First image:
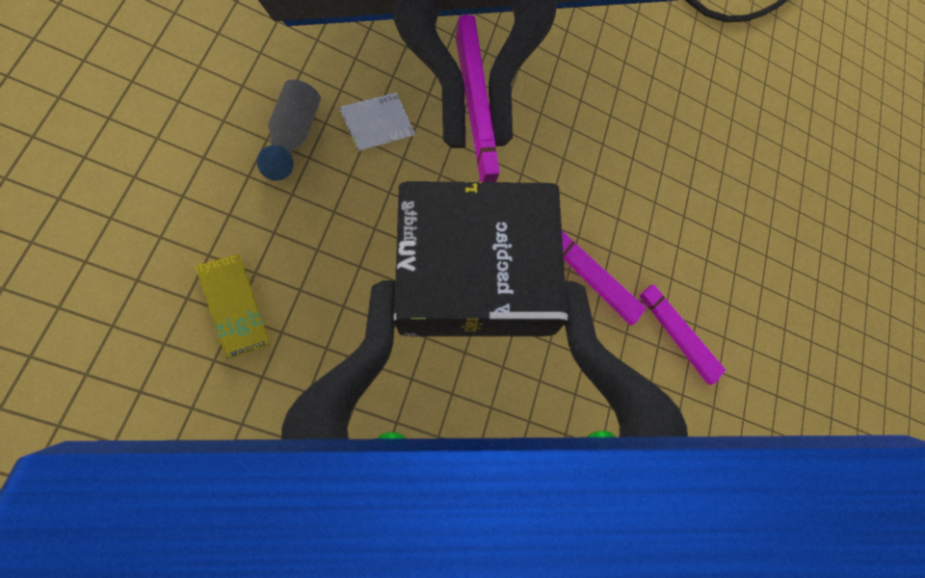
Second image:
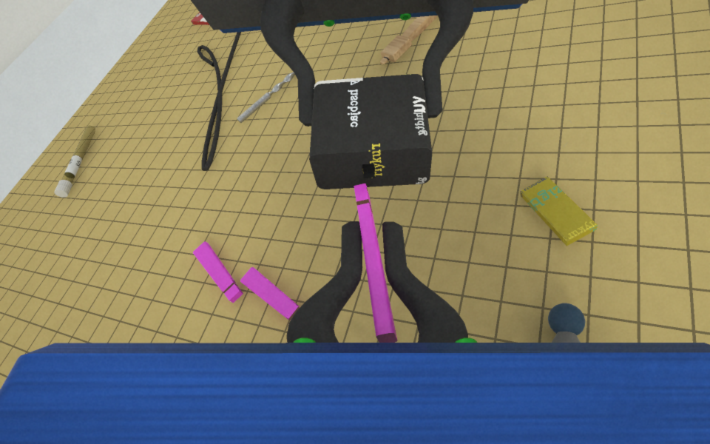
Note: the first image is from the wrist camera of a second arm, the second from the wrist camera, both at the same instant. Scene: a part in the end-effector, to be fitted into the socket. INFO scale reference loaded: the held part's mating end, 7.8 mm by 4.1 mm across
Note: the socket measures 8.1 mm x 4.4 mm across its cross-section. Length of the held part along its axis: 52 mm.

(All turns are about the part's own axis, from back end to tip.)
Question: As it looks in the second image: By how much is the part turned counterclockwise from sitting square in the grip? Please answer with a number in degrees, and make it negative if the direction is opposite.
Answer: 12
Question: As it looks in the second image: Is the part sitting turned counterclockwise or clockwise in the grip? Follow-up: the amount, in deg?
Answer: Counterclockwise, 12 degrees
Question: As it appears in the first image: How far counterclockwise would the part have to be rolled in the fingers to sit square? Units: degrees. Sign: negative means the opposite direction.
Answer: 12
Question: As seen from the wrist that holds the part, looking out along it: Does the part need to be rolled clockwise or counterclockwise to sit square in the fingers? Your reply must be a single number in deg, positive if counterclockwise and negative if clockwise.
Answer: -12
